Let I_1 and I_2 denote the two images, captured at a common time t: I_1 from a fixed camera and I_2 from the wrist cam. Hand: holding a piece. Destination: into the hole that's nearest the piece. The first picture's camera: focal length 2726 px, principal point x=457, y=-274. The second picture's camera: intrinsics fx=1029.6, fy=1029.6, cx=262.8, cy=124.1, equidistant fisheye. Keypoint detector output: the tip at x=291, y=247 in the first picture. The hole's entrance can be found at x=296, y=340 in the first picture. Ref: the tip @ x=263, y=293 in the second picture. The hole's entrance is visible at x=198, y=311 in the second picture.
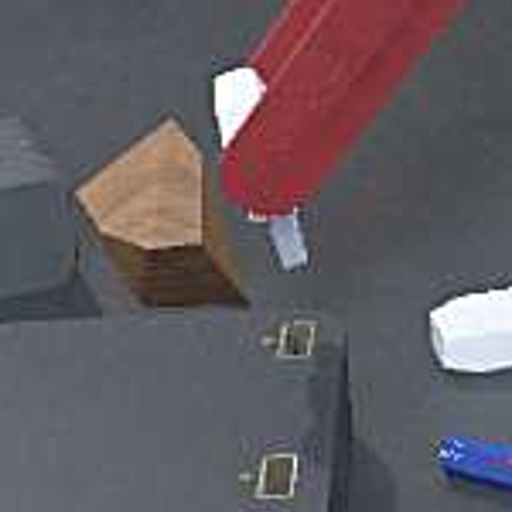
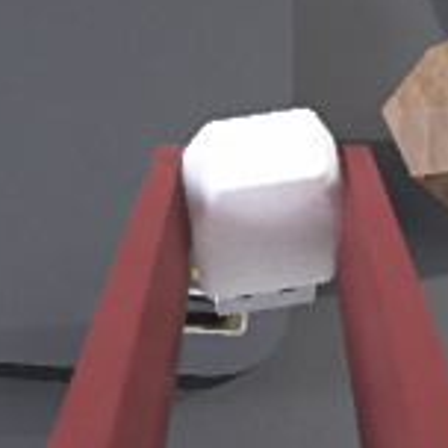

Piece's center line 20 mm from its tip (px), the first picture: x=261, y=159
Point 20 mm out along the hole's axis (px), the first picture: x=288, y=239
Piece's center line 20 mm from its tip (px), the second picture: x=263, y=222
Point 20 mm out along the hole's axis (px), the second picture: x=220, y=283
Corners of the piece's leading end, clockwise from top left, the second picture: x=212, y=284, x=307, y=269, x=314, y=301, x=218, y=317
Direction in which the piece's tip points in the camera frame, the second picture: [0.00, 0.52, 0.85]
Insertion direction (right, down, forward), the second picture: [-0.19, 0.34, 0.92]
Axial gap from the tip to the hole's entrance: 15.5 mm
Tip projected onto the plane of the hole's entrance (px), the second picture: x=241, y=313
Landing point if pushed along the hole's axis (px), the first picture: x=298, y=324

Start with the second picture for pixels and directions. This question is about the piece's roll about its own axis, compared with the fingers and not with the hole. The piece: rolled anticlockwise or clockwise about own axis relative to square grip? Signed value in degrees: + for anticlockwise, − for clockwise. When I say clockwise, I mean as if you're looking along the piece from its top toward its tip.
+10

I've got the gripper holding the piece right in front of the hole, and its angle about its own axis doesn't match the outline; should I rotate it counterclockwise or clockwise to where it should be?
Rotate it 10° clockwise.

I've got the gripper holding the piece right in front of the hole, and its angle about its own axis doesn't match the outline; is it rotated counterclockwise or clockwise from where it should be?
It's rotated 10° counterclockwise from where it should be.

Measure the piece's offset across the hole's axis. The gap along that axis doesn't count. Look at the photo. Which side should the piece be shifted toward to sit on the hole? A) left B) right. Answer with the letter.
A

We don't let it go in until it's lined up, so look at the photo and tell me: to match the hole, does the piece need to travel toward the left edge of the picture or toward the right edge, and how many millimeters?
Toward the left edge, 6.1 mm

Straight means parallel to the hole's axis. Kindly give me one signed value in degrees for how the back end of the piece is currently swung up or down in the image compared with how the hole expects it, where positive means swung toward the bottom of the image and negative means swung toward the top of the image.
-11°

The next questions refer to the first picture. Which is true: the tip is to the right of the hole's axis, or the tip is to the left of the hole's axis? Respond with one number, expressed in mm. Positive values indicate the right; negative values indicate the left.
+0.6

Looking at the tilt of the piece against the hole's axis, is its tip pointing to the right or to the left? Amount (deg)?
12 degrees right
